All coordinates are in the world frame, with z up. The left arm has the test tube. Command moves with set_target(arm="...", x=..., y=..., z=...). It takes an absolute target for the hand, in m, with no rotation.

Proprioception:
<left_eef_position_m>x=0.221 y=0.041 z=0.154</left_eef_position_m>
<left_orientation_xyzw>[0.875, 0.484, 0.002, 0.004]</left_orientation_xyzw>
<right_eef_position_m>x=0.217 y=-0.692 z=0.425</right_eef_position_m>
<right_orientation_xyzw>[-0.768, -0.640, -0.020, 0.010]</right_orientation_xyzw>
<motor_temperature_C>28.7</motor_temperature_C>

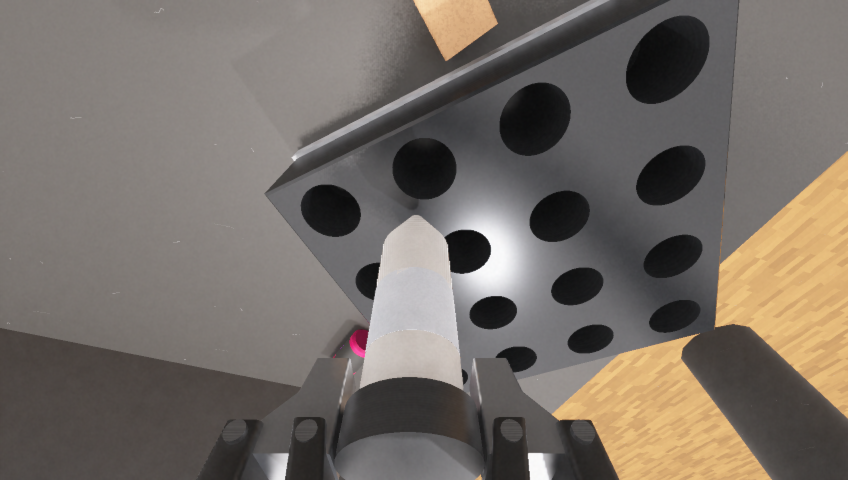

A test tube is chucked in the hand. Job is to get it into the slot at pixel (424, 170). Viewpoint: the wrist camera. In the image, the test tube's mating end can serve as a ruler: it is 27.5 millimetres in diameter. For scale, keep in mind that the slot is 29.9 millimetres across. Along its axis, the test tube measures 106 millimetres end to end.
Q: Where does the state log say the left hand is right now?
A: x=0.221 y=0.041 z=0.154
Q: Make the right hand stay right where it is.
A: set_target(arm="right", x=0.217, y=-0.692, z=0.425)
